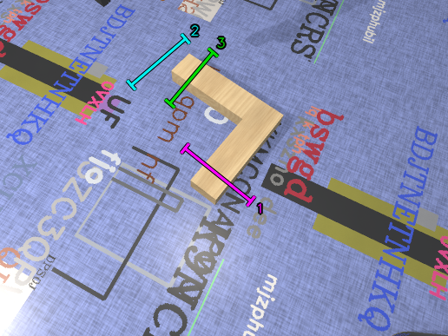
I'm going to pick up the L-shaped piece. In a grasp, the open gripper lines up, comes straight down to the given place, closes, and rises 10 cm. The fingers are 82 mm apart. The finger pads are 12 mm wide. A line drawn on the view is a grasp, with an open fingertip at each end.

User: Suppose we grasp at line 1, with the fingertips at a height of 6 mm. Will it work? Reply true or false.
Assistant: true
